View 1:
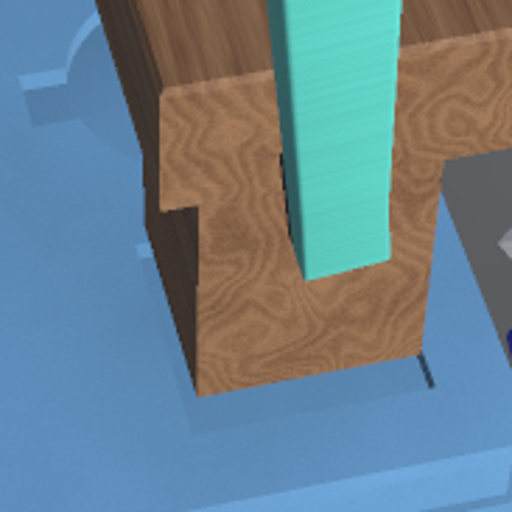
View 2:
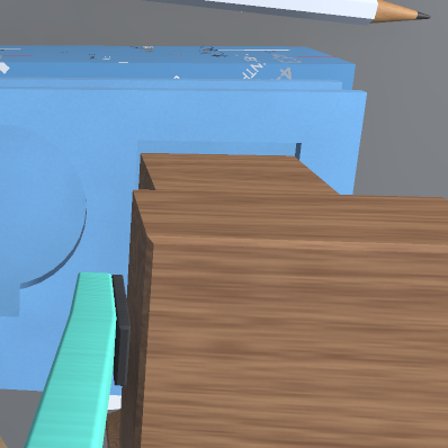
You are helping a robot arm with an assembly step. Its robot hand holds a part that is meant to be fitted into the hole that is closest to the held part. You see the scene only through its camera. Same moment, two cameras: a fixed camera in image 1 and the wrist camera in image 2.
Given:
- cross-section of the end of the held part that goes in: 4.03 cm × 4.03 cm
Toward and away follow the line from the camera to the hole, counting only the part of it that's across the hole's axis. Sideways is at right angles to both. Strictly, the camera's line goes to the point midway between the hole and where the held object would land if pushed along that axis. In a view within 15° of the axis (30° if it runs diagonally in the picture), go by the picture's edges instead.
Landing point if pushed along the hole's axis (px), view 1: (278, 308)
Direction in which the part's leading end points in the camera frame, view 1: [-0.01, 0.61, 0.80]
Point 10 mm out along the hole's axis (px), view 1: (284, 279)
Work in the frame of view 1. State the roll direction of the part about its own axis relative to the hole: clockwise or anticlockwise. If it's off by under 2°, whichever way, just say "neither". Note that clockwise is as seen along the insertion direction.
neither
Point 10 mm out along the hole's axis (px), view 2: (219, 228)
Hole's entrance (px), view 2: (212, 216)
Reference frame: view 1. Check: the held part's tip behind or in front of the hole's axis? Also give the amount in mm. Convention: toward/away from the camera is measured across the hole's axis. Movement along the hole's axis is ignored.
Behind, 1.4 mm
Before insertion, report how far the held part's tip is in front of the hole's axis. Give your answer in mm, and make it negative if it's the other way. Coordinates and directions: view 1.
-1.4
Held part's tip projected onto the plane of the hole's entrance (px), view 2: (206, 217)
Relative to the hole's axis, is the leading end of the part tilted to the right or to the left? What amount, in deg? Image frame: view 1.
0°
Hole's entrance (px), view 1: (282, 314)
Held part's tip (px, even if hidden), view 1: (279, 292)
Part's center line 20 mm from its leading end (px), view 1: (283, 219)
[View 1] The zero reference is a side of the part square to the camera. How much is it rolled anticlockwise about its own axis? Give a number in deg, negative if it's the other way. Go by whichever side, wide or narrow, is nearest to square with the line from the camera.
+17
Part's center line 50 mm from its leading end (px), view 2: (253, 301)
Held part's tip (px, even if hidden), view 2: (209, 222)
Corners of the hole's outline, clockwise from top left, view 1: (135, 244), (366, 202), (435, 387), (192, 435)
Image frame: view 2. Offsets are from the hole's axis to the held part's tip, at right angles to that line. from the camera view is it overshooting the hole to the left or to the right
to the left
